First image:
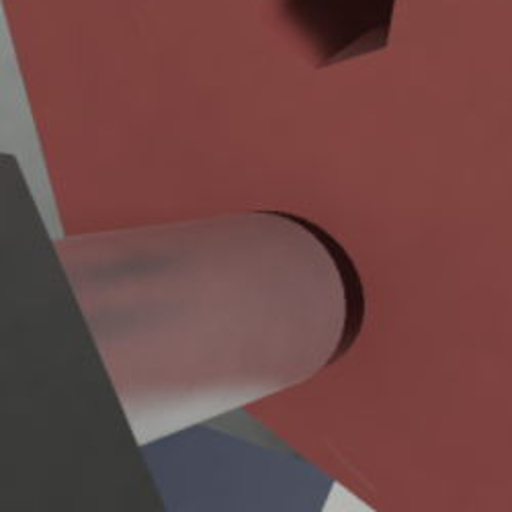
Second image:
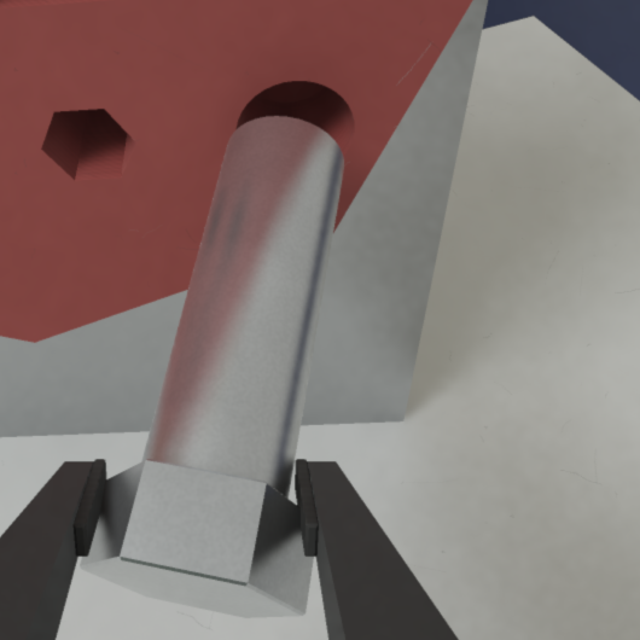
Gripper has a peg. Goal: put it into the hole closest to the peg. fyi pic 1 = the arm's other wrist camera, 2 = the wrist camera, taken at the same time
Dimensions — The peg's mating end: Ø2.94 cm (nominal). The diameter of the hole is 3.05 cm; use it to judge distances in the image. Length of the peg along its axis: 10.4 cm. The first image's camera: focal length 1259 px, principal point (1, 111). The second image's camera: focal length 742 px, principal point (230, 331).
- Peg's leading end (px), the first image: (261, 300)
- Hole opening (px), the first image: (277, 293)
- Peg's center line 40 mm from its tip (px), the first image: (137, 331)
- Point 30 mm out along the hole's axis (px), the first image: (217, 361)
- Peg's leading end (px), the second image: (284, 160)
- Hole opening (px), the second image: (295, 133)
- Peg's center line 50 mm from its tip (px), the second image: (246, 334)
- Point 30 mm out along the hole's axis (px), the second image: (302, 212)
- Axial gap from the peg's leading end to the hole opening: 11.0 mm
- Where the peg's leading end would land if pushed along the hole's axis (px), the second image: (282, 133)
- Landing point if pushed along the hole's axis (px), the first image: (281, 277)
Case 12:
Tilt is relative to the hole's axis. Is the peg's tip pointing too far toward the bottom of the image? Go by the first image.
Yes
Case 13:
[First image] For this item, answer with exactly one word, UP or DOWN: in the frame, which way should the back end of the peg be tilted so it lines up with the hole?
DOWN
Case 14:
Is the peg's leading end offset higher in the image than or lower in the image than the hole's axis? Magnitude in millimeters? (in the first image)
Higher, 3.1 mm
